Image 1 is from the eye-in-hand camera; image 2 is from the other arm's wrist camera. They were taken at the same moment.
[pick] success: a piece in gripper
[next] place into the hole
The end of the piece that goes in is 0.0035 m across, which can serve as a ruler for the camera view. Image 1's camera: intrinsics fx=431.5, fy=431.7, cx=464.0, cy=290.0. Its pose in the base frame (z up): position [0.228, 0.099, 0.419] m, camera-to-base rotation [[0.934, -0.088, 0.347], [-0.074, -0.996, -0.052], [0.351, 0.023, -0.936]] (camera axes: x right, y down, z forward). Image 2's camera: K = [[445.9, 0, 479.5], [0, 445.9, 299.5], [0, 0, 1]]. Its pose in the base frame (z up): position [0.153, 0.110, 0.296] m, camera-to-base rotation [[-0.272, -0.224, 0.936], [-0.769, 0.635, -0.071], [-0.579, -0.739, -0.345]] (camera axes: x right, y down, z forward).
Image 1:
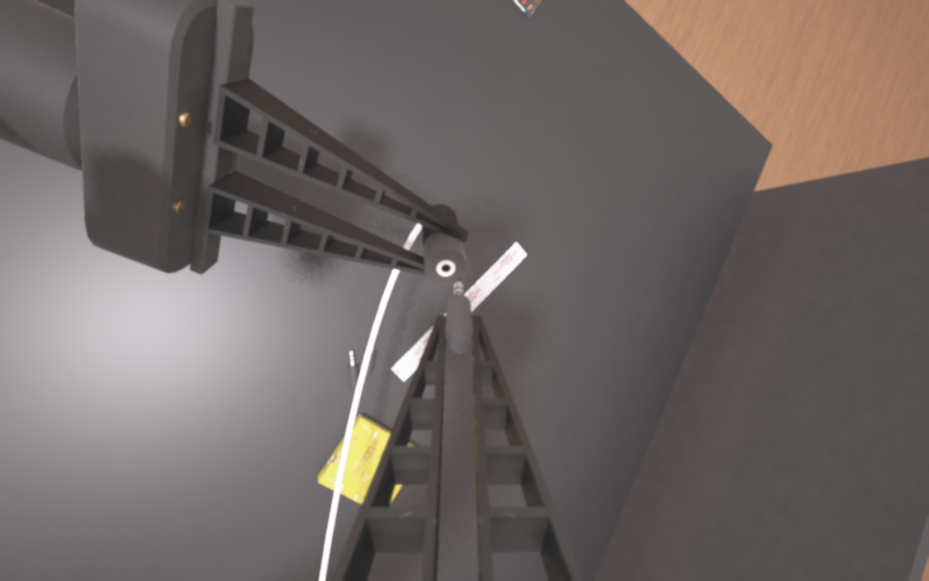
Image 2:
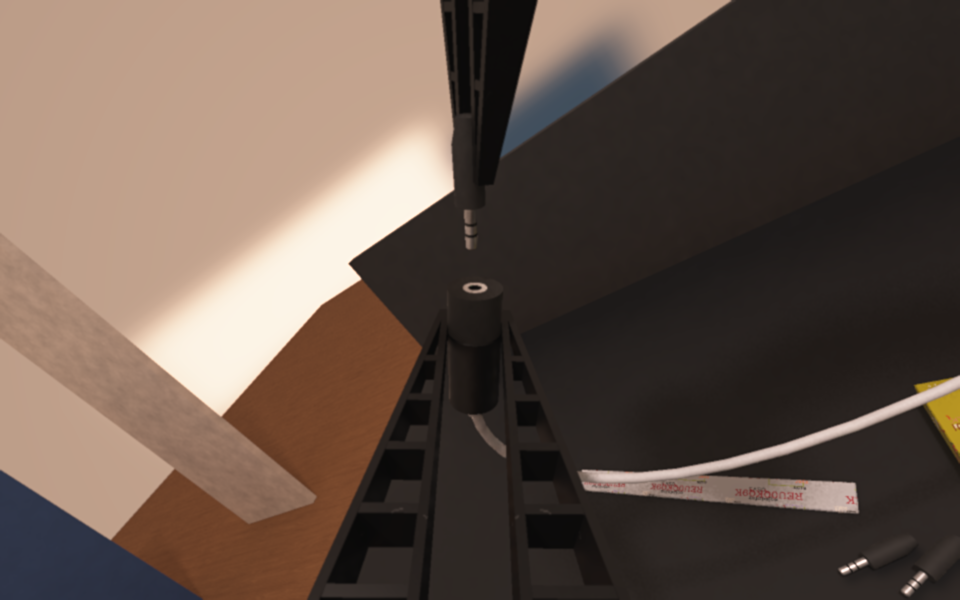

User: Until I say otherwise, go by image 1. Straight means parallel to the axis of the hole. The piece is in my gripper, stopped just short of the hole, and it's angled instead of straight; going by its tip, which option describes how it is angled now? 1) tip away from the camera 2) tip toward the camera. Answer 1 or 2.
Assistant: 1

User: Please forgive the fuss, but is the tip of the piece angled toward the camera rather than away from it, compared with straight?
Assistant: No

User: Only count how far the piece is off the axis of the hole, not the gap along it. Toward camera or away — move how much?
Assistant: 1.0 mm toward the camera.

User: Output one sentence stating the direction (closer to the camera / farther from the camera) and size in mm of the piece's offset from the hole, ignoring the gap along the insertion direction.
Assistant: The piece is 1.0 mm farther from the camera.

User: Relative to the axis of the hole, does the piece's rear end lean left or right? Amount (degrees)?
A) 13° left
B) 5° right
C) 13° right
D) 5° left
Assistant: D

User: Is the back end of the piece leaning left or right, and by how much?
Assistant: Left, 5°

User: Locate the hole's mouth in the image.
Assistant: (446, 268)

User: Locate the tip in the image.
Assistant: (458, 285)

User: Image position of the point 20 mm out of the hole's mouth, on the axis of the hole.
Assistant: (450, 297)

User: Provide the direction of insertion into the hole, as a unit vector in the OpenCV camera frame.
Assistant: [-0.11, -0.58, 0.80]

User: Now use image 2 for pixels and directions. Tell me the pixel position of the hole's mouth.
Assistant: (475, 287)

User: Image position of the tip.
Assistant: (471, 248)

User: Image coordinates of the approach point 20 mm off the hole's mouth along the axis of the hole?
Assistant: (475, 224)

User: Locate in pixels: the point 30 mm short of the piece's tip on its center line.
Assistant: (467, 147)

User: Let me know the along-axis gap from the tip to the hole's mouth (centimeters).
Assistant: 1.15 cm

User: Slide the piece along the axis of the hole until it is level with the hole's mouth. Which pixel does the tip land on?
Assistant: (471, 282)

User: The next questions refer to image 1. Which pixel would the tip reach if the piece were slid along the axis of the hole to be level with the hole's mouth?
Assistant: (455, 268)
